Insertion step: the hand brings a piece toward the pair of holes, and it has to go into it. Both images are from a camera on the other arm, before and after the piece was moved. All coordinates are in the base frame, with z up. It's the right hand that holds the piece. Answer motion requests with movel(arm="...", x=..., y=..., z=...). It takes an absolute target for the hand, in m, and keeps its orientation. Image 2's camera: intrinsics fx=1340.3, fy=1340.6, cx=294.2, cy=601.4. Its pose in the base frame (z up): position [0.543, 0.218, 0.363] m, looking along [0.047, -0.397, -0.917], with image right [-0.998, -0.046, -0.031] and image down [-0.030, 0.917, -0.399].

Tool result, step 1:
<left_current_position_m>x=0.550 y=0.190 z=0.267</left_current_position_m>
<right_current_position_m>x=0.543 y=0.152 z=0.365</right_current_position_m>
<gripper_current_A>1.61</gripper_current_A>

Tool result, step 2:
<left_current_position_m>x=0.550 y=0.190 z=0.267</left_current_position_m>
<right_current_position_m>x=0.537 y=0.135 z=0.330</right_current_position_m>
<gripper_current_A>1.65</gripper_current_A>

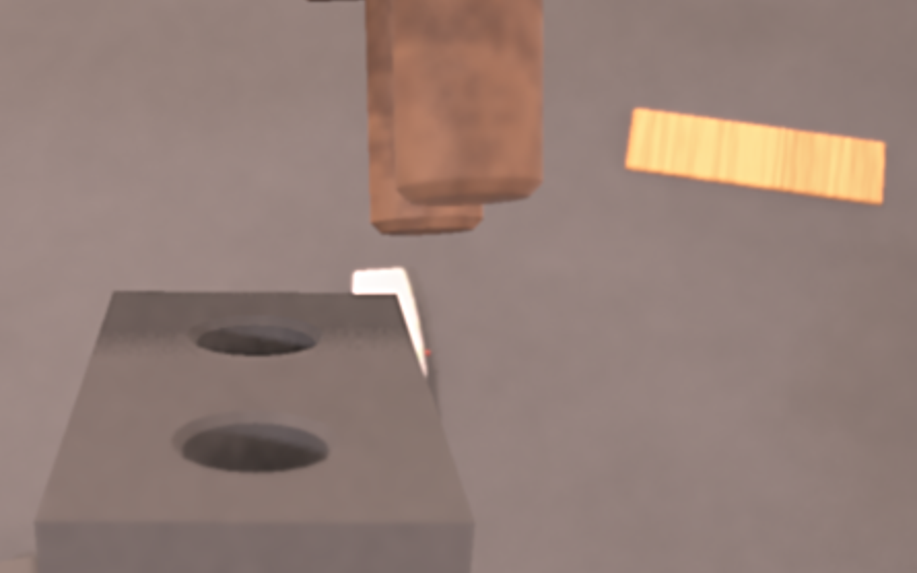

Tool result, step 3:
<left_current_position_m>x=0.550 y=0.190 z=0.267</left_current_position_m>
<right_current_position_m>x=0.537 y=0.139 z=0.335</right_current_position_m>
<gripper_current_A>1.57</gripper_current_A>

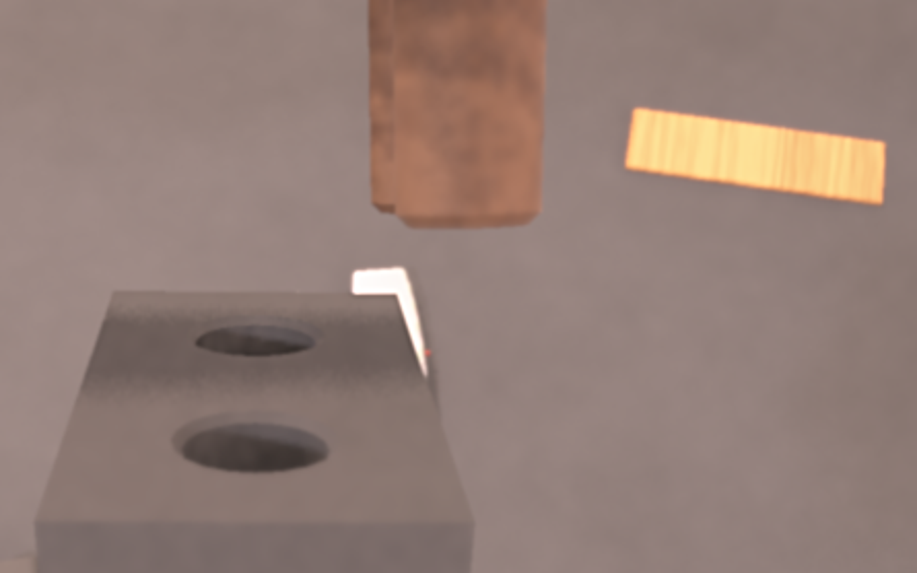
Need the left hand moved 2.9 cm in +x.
movel(arm="left", x=0.579, y=0.190, z=0.267)

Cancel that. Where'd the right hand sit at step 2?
x=0.537 y=0.135 z=0.330
